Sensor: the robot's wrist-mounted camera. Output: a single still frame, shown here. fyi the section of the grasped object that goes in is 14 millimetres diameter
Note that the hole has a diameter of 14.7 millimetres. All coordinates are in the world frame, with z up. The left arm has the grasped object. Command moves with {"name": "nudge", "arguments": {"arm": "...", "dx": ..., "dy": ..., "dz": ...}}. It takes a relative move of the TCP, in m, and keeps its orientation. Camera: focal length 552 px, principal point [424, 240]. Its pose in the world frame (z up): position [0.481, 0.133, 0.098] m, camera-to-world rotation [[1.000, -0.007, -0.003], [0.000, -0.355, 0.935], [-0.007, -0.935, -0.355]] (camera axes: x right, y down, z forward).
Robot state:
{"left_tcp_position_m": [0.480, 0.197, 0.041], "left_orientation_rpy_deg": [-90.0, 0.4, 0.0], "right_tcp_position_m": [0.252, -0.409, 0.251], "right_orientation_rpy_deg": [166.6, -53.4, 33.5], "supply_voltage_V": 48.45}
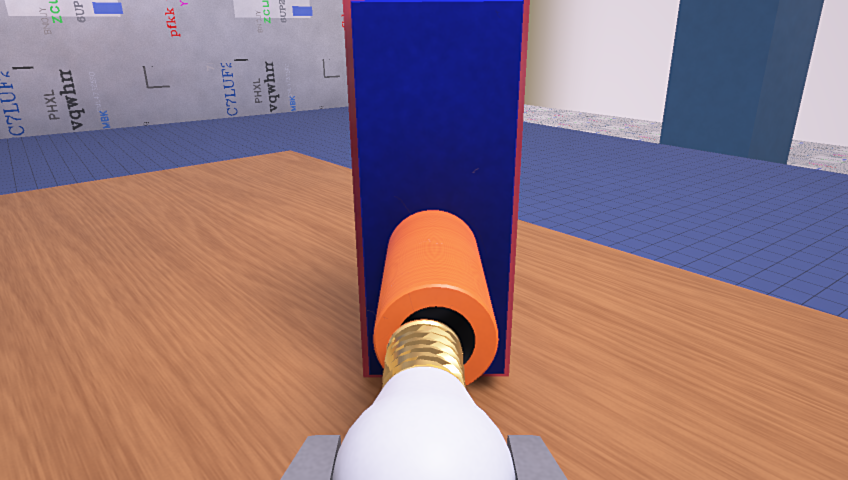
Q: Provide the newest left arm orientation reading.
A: [-90.0, 0.4, 0.0]
